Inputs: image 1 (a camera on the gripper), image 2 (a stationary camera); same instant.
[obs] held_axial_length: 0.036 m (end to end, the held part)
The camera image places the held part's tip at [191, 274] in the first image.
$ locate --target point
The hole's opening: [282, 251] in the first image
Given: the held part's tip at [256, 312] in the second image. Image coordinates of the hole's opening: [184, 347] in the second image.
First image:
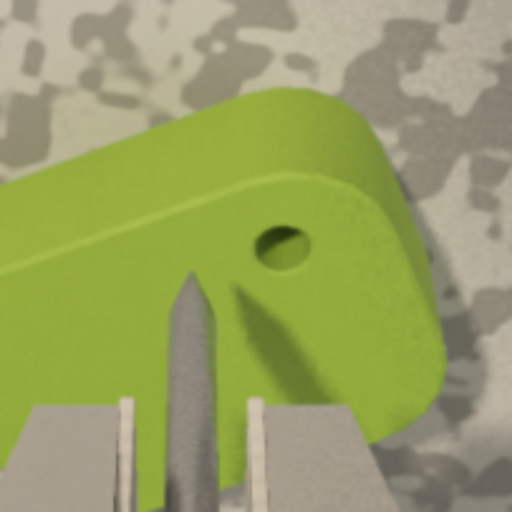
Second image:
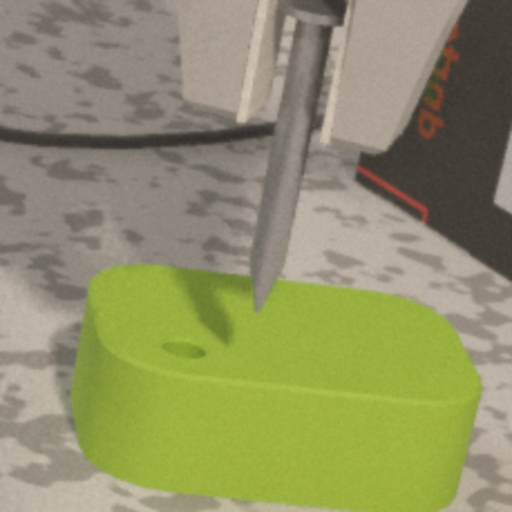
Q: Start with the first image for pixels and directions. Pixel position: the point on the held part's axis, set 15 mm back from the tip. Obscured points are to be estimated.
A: [191, 388]

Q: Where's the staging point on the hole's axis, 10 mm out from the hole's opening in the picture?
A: [287, 319]

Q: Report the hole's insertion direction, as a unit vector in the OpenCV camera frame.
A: [0.00, -0.66, 0.75]

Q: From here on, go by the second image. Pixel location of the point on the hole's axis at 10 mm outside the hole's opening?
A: [199, 268]

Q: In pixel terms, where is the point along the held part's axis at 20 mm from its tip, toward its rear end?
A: [290, 144]

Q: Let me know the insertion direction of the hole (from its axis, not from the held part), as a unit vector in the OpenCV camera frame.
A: [-0.16, 0.88, 0.45]

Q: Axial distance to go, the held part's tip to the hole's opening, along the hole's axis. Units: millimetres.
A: 8.0 mm

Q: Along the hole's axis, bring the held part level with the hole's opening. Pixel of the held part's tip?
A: [243, 376]

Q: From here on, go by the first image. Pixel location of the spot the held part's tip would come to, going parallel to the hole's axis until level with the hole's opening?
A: [191, 220]

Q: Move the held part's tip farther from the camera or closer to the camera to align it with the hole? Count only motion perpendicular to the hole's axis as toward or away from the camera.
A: farther

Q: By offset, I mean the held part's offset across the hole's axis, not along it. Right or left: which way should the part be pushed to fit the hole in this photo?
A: It should be pushed to the right.

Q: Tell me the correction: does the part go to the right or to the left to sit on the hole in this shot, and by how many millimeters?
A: To the right, 8.1 millimeters

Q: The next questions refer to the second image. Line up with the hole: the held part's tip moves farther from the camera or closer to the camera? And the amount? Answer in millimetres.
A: 5.0 mm farther

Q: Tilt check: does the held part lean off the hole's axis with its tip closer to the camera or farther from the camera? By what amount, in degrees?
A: 0°
